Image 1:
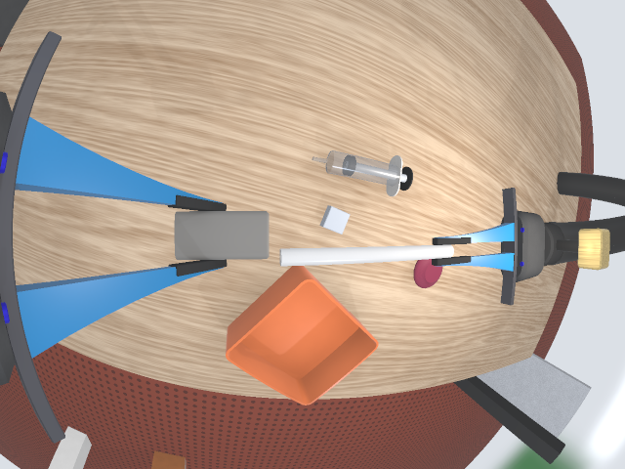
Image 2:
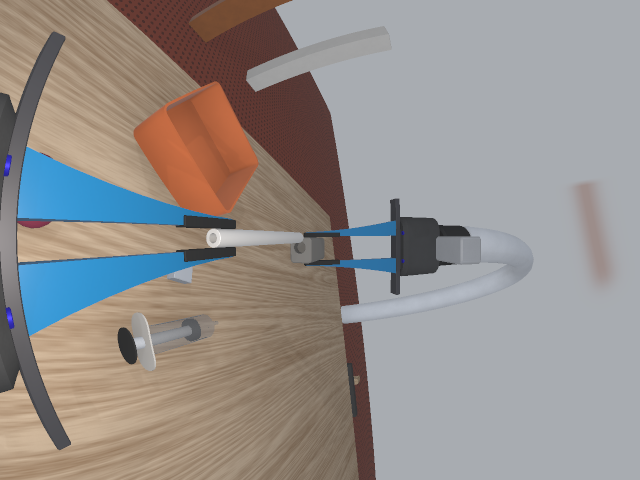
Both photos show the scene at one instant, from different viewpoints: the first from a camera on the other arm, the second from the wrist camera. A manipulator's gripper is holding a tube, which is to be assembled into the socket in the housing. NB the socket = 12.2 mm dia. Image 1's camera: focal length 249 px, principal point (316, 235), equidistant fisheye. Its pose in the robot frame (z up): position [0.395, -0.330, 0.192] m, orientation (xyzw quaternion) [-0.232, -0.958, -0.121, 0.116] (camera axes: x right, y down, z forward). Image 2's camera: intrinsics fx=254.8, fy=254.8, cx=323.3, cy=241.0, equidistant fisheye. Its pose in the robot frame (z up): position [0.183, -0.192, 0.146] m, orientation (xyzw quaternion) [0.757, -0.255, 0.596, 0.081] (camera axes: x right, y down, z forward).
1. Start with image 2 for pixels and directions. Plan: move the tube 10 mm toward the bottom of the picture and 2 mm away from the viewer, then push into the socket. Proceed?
Yes. It's already straight, so go ahead.

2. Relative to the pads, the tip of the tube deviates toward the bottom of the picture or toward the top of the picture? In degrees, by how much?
0°
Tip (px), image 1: (280, 257)
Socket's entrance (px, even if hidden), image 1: (267, 239)
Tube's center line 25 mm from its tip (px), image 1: (322, 256)
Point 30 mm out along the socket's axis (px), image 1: (317, 239)
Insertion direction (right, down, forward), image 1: [-0.97, 0.01, -0.26]
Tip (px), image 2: (298, 237)
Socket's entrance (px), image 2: (299, 247)
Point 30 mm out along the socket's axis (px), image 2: (288, 248)
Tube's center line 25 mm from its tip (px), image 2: (288, 237)
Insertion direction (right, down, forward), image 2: [0.26, -0.02, 0.97]
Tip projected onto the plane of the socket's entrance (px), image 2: (301, 237)
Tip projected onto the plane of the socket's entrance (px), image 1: (268, 257)
